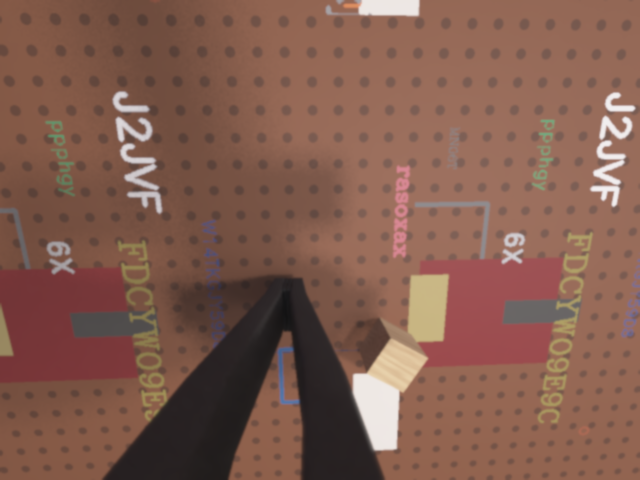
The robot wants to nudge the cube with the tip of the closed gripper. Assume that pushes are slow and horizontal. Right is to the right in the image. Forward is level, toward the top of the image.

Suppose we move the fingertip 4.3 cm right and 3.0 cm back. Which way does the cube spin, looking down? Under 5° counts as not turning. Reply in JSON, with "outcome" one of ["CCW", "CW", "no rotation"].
{"outcome": "CCW"}

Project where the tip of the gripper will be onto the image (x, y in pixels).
(374, 350)

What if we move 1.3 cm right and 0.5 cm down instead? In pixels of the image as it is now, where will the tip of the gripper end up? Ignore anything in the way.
(316, 293)
